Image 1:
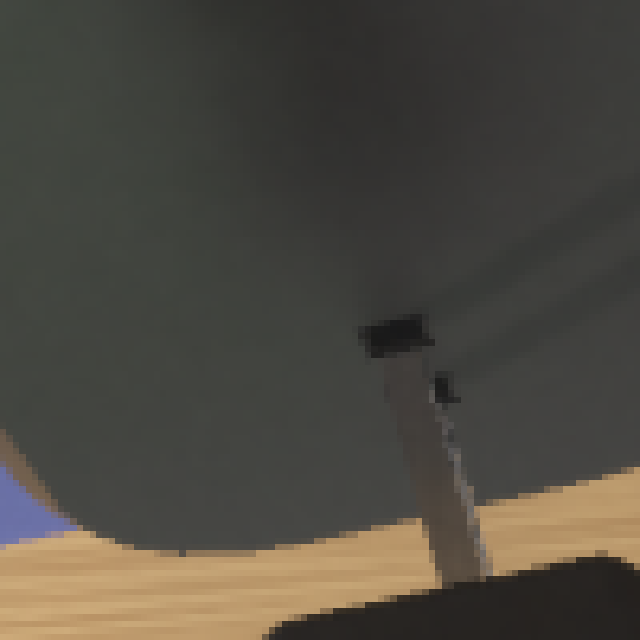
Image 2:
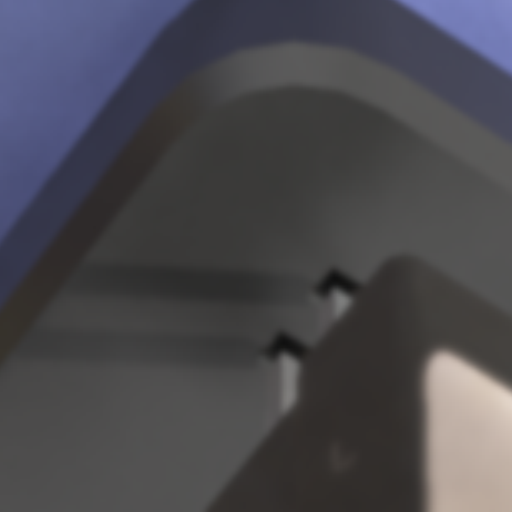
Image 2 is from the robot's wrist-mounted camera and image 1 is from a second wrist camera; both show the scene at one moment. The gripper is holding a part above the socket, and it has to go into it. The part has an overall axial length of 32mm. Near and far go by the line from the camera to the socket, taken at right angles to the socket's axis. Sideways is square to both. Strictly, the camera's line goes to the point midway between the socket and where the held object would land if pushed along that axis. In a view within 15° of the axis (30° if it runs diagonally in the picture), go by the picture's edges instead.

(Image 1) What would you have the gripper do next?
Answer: It's lined up and straight, so guide it straight in.
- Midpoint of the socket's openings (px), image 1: [409, 366]
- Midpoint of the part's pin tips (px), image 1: [415, 396]
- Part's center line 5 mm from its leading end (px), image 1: [446, 506]
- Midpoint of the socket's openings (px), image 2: [310, 323]
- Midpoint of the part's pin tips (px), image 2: [311, 337]
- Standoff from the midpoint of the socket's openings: 1 mm
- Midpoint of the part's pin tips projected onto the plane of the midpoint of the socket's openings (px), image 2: [311, 323]
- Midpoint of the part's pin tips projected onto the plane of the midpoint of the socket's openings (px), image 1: [407, 367]

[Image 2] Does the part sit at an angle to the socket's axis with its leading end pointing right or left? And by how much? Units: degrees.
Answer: 0 degrees
